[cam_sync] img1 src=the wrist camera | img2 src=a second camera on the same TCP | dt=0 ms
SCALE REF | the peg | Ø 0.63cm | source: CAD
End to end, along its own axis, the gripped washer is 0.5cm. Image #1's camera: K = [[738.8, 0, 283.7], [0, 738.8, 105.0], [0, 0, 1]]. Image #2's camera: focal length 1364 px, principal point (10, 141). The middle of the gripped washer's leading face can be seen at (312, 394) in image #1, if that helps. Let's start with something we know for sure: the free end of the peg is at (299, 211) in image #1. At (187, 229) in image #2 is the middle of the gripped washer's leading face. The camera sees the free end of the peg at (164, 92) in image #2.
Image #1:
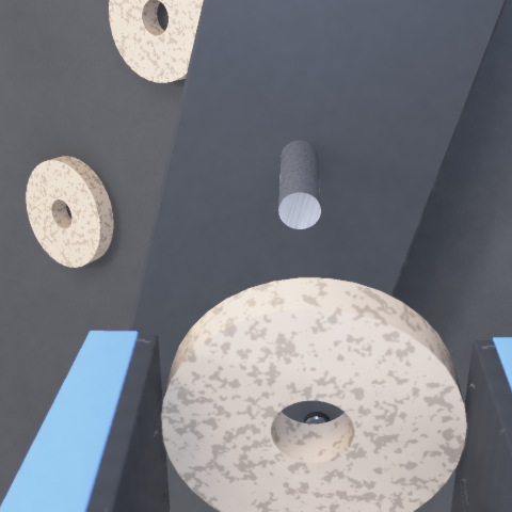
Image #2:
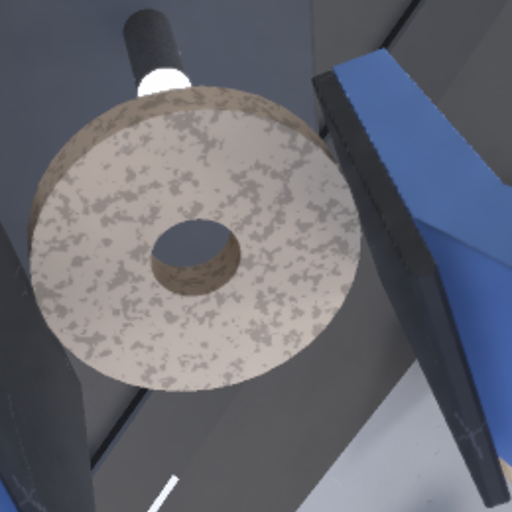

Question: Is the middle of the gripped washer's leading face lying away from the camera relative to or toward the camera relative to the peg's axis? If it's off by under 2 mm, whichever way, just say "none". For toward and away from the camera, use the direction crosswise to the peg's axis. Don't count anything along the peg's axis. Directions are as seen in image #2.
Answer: Toward
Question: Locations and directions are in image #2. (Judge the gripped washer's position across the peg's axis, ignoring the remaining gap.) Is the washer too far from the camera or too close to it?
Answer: Too close to the camera, by 2.7 mm.
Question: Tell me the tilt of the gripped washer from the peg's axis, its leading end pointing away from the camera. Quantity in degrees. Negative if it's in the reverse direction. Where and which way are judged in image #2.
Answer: 1
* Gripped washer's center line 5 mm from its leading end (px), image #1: (312, 431)
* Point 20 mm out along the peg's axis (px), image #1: (300, 293)
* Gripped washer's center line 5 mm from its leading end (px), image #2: (195, 257)
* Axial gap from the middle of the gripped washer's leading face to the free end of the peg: 3.40 cm
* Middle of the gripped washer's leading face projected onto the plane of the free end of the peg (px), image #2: (146, 77)
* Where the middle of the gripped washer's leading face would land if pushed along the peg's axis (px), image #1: (308, 227)
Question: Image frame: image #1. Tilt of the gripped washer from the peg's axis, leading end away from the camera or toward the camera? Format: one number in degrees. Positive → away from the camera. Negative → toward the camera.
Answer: -1
